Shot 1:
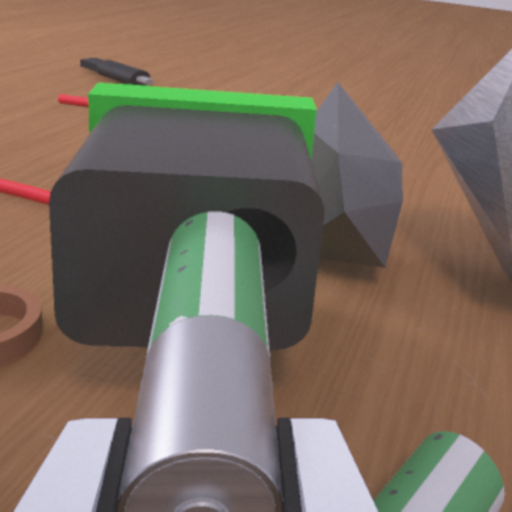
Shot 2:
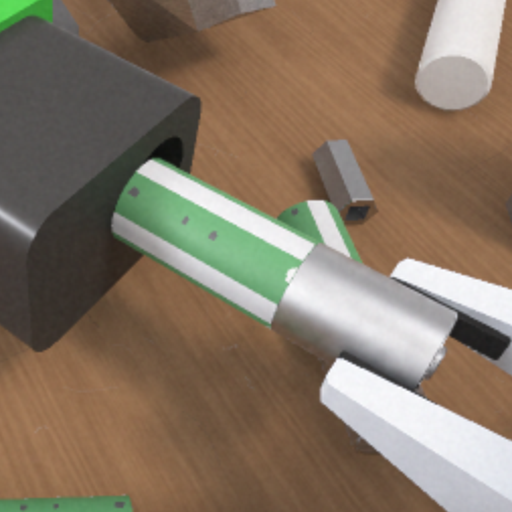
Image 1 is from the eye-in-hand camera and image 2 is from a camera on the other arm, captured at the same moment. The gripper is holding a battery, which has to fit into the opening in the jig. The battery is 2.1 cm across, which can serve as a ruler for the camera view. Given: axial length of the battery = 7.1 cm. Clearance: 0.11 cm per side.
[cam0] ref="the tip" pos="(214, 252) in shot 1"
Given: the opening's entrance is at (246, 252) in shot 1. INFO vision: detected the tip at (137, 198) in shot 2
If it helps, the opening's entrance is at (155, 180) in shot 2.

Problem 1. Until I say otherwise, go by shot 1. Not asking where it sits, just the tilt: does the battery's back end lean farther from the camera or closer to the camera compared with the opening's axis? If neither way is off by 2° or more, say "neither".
neither

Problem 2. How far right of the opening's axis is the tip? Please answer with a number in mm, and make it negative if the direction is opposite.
-7.4

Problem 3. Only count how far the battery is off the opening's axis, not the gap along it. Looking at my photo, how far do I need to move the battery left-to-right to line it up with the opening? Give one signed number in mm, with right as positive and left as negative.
+7.4 mm

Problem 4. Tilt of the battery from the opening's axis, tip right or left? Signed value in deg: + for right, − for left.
-0.9
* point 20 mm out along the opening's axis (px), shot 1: (247, 302)
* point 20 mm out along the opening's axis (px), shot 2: (226, 221)
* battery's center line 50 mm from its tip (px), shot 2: (336, 308)
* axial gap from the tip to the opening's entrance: 0.4 mm
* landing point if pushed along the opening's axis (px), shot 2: (136, 197)
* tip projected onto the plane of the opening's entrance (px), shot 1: (214, 251)

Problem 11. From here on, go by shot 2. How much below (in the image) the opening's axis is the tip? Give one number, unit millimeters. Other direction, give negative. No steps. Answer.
5.7
